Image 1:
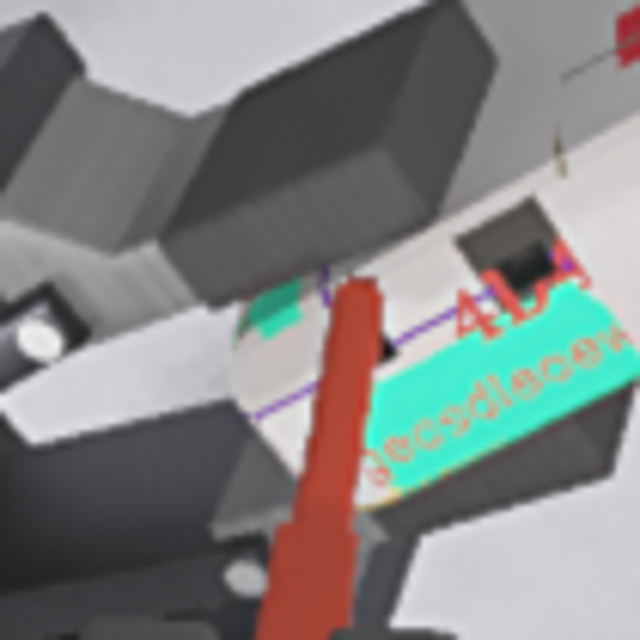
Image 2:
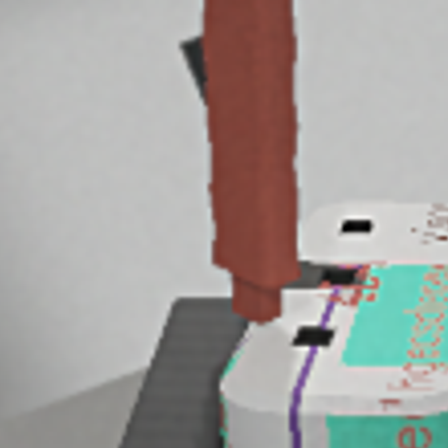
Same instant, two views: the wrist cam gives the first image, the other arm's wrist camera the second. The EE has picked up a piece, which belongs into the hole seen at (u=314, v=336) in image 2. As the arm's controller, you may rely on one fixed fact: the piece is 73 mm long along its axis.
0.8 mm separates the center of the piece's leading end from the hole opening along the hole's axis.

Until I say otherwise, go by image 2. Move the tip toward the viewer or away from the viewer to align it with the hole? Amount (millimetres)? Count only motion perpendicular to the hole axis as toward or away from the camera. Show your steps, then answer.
Image 2: tip at x=257, y=314, hole at x=314, y=336
Image 1: tip at x=361, y=294, hole at x=368, y=353
Let g be the gap along the axis, d the offset away from image 2's camera, and s the offset to the right in image 2
s ≈ -5.2 mm
In image 2 it looks 2.2 mm out along the axis: 0.93 g + 0.37 d + 0.01 s = 2.2
In image 1 it looks -5.0 mm out along the axis: 0.54 g - 0.63 d + 0.55 s = -5.0
Solving: g = 0.8 mm, d = 4.1 mm
Answer: toward, 4.1 mm

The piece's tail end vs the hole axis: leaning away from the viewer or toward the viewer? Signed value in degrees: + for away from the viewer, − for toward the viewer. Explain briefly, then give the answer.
If it were straight, the piece would be seen about 69° from end-on
It's seen about 65° from end-on
Its tail end leans 69 - 65 = 4° toward the viewer, so its tip points away from the viewer
Answer: -4
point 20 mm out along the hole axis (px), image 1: x=355, y=484
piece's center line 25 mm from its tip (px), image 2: x=249, y=53
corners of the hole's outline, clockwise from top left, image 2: x=300, y=327, x=335, y=327, x=328, y=346, x=292, y=345
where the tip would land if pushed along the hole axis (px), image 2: x=257, y=322
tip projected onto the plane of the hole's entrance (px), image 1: x=361, y=289

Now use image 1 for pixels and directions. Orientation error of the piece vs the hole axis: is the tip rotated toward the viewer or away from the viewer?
toward
